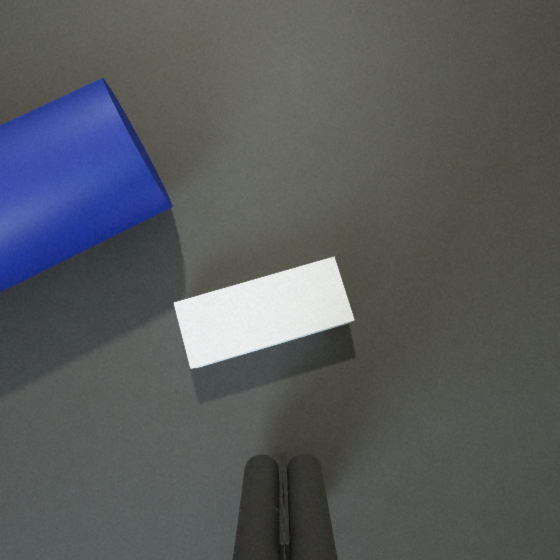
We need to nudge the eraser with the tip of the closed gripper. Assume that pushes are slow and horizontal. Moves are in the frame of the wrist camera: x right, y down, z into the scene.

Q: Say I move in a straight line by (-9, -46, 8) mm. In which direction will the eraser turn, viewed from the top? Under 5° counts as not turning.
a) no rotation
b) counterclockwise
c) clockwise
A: c

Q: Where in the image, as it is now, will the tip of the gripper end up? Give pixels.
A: (252, 327)

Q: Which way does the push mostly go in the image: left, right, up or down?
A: up

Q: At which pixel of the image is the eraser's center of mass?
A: (264, 313)

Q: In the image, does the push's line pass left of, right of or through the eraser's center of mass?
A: Left of it

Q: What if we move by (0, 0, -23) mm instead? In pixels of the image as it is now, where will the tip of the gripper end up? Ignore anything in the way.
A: (284, 531)
